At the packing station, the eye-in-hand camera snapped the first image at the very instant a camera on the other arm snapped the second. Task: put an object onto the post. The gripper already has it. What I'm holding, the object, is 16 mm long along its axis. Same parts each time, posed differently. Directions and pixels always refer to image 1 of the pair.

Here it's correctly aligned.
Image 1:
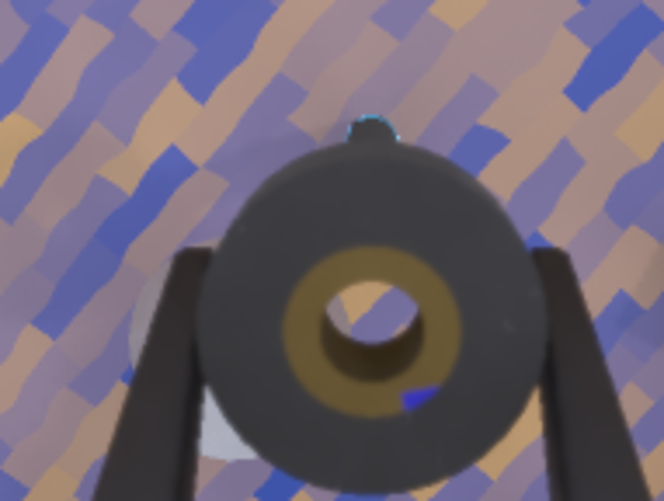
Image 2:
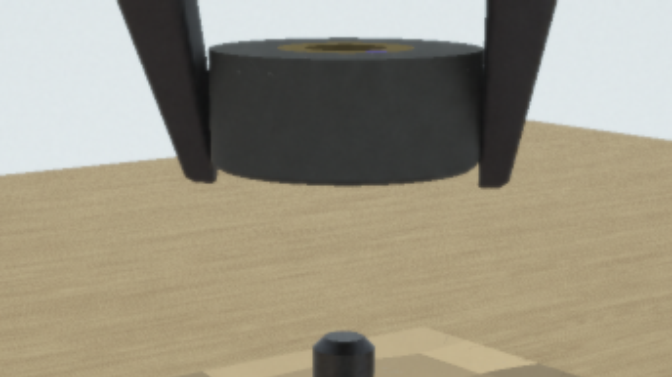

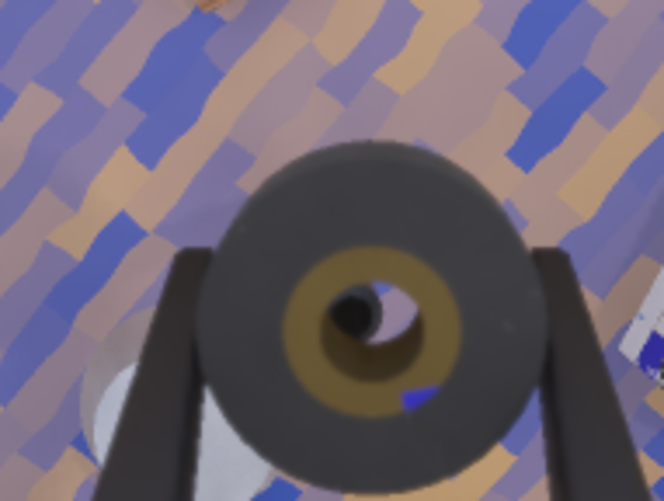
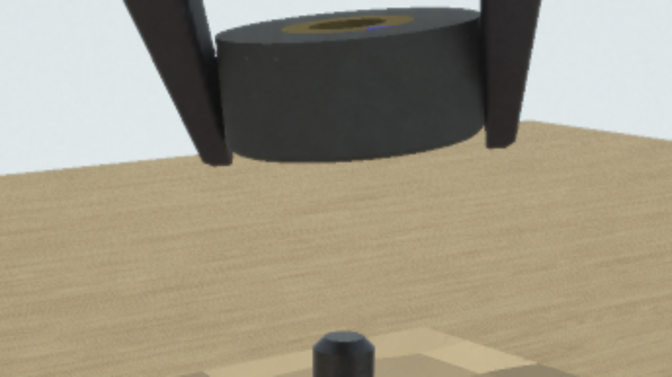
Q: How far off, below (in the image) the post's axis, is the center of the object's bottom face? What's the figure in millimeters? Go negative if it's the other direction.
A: -8

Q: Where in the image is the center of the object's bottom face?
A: (372, 297)

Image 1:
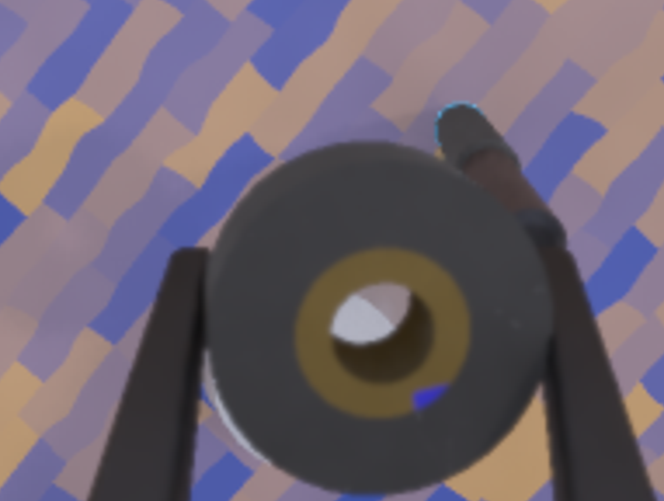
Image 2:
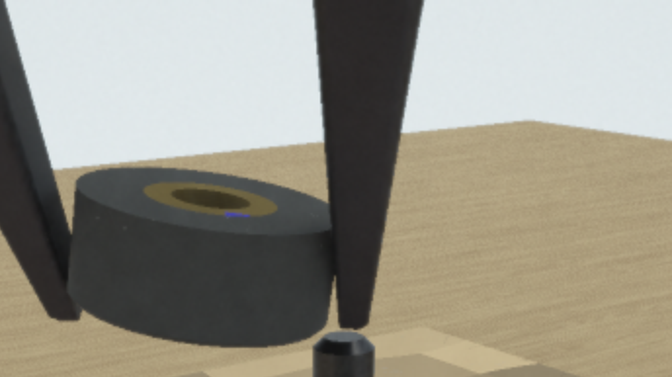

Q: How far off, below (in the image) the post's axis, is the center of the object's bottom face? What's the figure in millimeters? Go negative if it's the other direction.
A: 5

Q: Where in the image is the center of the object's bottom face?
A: (362, 297)

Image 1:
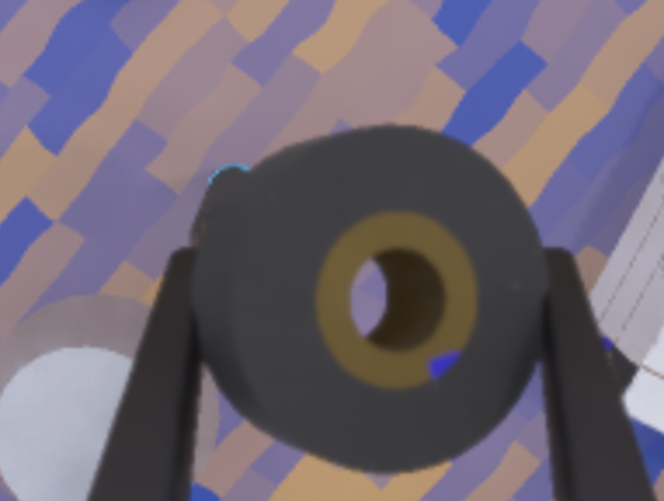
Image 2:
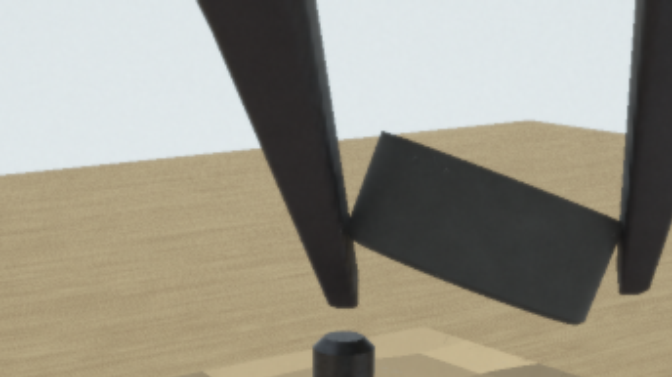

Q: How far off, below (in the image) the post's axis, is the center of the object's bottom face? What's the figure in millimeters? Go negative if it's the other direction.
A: -4

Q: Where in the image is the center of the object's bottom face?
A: (343, 295)

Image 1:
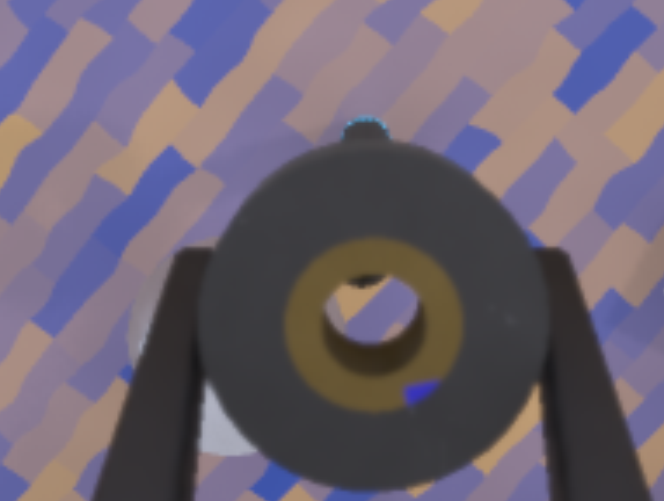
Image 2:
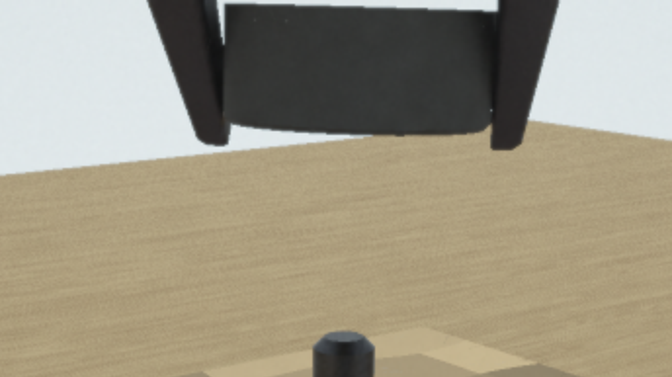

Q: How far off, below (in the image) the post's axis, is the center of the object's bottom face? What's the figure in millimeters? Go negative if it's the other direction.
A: -2

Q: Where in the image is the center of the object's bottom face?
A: (370, 296)
